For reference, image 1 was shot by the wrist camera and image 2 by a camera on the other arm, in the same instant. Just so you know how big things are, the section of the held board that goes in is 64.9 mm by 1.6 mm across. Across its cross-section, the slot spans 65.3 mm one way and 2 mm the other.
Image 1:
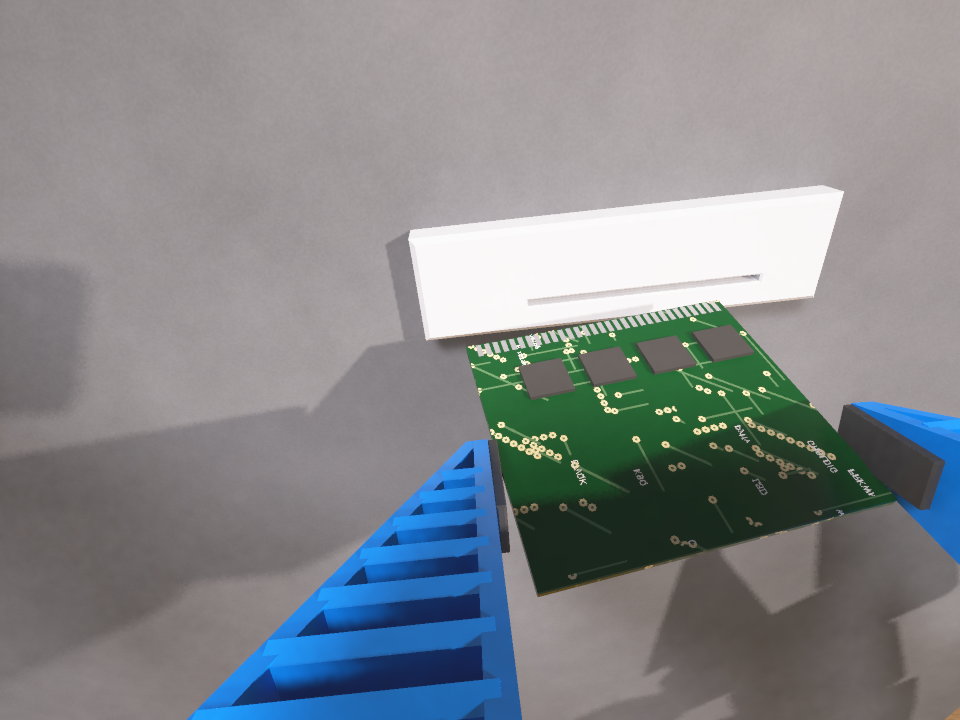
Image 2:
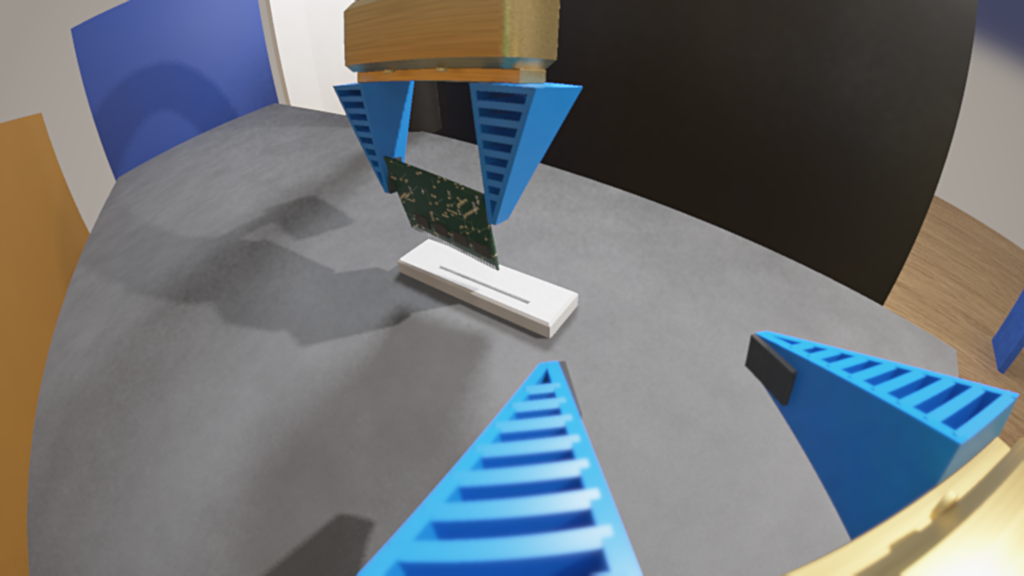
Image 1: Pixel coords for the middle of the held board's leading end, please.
(595, 324)

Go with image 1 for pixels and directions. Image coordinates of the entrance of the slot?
(644, 291)

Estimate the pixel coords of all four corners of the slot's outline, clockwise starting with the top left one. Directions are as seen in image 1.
(530, 300), (758, 275), (756, 281), (531, 306)

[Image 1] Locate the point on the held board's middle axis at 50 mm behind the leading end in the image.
(707, 514)

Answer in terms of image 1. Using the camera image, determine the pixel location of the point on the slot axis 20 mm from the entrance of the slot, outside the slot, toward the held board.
(674, 323)

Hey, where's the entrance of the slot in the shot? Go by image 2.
(480, 283)

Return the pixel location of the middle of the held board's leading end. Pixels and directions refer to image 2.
(452, 247)

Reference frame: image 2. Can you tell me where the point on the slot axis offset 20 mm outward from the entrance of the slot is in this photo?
(476, 253)

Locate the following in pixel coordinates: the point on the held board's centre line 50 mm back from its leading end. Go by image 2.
(431, 181)

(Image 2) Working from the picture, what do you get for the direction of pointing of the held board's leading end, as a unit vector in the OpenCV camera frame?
[0.09, 0.54, 0.84]

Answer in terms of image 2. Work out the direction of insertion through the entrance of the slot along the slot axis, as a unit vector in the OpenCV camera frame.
[0.05, 0.77, 0.63]

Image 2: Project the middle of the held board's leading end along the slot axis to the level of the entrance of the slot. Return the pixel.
(456, 272)

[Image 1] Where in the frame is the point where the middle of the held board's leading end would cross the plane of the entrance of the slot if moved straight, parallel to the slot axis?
(578, 295)

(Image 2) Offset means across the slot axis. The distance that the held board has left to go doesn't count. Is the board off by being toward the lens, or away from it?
Away from the lens, 13.7 mm.

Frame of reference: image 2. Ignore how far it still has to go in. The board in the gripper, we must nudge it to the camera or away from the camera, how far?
To the camera, 13.7 mm.

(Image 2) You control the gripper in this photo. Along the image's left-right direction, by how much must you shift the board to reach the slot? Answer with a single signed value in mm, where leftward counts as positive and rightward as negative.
-12.5 mm

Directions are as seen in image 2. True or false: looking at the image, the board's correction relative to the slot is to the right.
True

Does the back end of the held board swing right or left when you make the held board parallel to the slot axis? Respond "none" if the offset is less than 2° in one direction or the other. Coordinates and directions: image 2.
Right

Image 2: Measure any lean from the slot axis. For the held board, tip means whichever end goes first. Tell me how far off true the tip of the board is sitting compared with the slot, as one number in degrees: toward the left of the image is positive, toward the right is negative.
-5°

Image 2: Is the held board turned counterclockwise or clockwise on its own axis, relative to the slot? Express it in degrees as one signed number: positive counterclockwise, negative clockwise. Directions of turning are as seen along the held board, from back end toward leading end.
-1

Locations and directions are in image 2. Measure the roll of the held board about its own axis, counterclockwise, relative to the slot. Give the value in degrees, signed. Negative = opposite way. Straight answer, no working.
-1

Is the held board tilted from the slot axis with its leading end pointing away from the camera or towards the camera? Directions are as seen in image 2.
Away

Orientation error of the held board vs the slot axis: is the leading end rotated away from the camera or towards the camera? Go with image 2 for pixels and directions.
Away

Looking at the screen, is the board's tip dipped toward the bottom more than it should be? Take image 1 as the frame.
No

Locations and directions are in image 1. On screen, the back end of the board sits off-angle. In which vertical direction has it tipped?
Down

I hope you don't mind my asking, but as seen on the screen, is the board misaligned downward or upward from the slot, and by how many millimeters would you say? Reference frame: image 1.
Downward, 0.8 mm

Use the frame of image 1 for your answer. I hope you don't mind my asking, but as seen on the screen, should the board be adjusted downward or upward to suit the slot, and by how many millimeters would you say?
Upward, 0.8 mm
